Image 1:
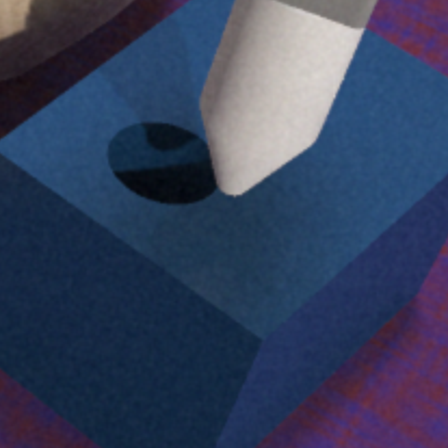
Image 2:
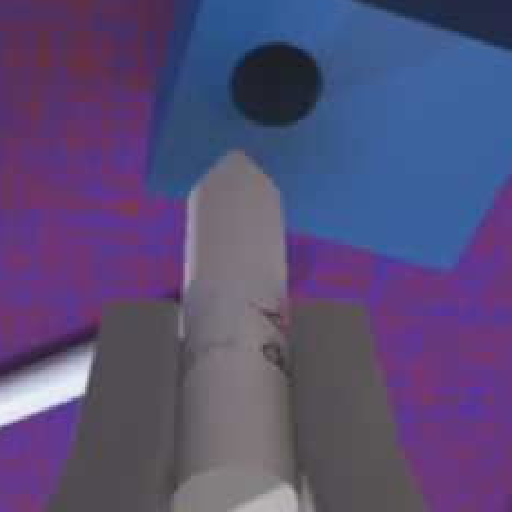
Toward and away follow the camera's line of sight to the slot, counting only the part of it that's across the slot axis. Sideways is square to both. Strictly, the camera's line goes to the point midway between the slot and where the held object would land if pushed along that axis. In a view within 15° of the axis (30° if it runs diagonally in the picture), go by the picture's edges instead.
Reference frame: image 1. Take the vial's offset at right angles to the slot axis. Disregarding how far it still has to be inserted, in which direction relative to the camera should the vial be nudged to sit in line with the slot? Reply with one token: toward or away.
away
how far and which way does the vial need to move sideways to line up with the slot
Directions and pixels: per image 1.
9.2 mm left
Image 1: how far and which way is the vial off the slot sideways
9.2 mm right
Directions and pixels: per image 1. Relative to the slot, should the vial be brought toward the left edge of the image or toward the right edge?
It should be brought toward the left edge.
